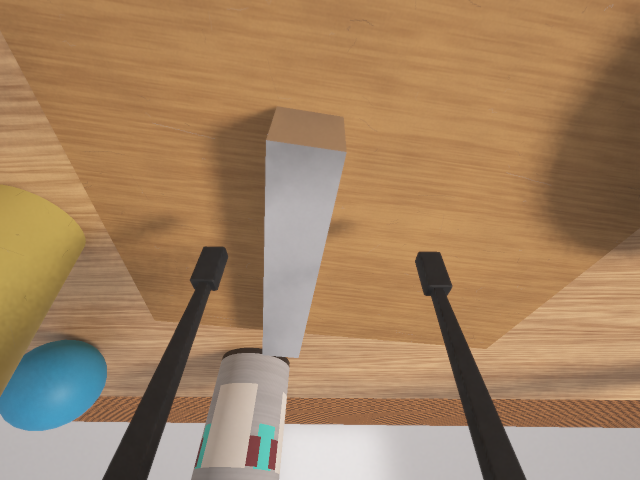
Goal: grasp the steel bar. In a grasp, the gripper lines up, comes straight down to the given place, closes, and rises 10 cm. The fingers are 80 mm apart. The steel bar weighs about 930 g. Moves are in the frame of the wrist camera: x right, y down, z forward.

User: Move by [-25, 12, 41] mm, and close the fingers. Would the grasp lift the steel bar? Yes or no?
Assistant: Yes
